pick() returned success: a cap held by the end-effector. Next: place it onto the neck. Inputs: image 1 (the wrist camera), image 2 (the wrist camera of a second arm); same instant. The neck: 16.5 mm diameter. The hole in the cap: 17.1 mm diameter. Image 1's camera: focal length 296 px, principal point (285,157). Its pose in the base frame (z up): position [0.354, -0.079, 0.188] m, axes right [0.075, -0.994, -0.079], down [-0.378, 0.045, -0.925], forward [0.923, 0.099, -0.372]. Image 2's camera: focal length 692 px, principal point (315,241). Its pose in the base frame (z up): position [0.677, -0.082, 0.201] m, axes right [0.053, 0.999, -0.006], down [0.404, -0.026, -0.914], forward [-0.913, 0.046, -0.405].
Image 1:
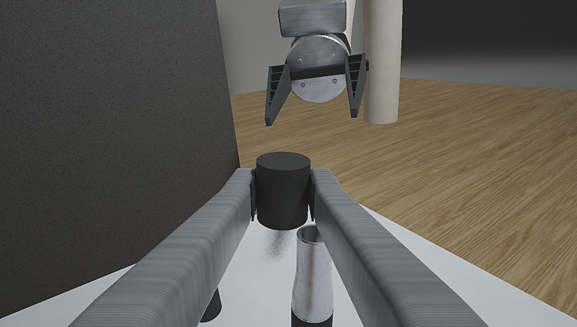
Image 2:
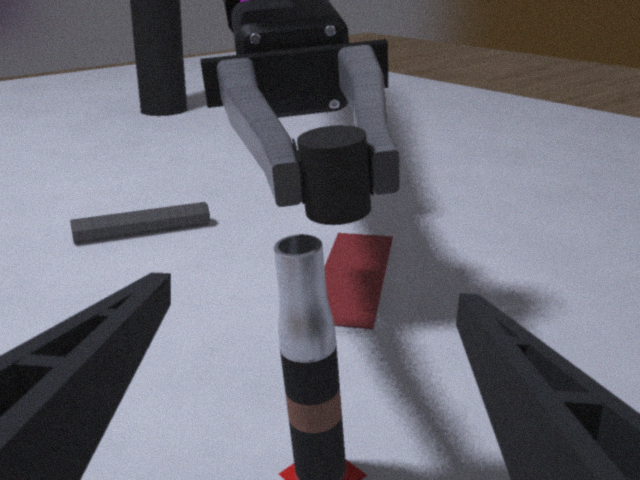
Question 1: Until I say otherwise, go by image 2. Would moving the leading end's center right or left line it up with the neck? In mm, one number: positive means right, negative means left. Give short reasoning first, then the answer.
Leading end at (338,210), neck at (297,244)
Gap along the axis ≈ 9.7 mm
Pushed straight on, it lands at (340,236)
Its miss has a component of 42.9 px right
Scale that way ≈ 2.96 px/mm
Offset = 42.9 / 2.96 = 14.5 mm
Final answer: -14.5
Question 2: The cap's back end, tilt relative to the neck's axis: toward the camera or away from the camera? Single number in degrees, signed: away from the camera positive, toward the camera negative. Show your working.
Leading end at (338,210)
20 mm back along its center line: (333,154)
If it were straight, that would be at (334,154)
The difference has a component of 0.1 px away from the camera
At about 1.1 px/mm, that's 0.1 / 1.1 = 0.1 mm
Its back end leans asin(0.1 / 20) = 0° that way
Final answer: 0
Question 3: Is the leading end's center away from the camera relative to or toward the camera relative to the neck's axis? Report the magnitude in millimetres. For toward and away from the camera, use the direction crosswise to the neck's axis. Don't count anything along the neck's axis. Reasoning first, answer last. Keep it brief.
Image 2: leading end at (338,210), neck at (297,244)
Image 1: leading end at (282,216), neck at (315,233)
Let g be the gap along the axis, d the offset away from image 2's camera, and s the offset to the right in image 2
s ≈ 14.5 mm
In image 2 it looks 9.9 mm out along the axis: 0.89 g + 0.46 d - 0.02 s = 9.9
In image 1 it looks 6.1 mm out along the axis: 0.84 g - 0.55 d - 0.01 s = 6.1
Solving: g = 9.7 mm, d = 3.4 mm
Final answer: away, 3.4 mm
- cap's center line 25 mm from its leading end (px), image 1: (283,162)
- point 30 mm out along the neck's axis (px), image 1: (317,171)
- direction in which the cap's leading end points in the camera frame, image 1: [-0.02, 0.94, 0.33]
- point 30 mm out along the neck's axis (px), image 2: (289,161)
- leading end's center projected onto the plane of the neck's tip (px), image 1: (282,235)
